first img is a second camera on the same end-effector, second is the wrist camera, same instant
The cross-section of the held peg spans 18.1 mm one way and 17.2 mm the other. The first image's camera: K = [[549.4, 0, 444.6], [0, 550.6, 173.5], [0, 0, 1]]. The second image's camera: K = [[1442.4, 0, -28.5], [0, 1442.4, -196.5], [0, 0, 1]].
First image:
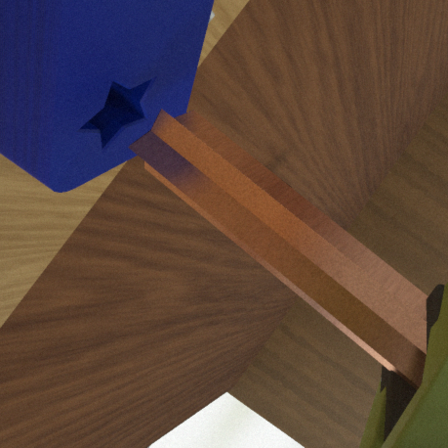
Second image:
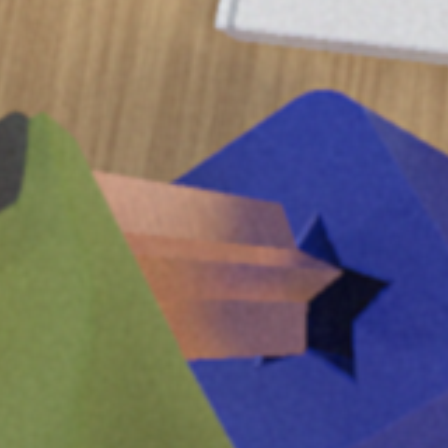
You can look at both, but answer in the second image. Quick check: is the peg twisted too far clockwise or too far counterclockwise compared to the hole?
clockwise
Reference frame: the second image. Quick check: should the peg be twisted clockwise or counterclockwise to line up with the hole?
counterclockwise
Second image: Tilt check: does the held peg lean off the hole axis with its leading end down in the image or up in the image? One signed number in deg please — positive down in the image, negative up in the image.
-5
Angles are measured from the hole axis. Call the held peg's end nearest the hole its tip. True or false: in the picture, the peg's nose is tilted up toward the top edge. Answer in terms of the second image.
True
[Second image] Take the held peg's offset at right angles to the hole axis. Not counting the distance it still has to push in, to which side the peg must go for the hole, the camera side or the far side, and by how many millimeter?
To the camera side, 1.0 mm.
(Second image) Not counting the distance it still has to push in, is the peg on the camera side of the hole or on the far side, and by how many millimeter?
On the far side, 1.0 mm.
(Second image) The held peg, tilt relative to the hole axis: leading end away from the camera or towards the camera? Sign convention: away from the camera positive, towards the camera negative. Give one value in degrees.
3
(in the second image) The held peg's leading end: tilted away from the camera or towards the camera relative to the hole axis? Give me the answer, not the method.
away
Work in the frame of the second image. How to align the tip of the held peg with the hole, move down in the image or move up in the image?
down
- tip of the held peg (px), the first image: [161, 134]
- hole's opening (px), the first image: [121, 112]
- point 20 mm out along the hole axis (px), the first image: [189, 160]
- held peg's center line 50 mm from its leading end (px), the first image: [321, 264]
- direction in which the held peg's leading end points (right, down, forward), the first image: [-0.79, -0.60, 0.12]
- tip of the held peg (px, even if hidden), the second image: [272, 280]
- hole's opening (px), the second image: [310, 299]
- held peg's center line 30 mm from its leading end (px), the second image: [170, 273]
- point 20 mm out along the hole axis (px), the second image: [245, 280]
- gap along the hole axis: 10.4 mm
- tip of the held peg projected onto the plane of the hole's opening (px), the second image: [305, 290]
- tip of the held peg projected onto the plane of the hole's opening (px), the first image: [126, 109]
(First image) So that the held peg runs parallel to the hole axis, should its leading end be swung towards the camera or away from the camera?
towards
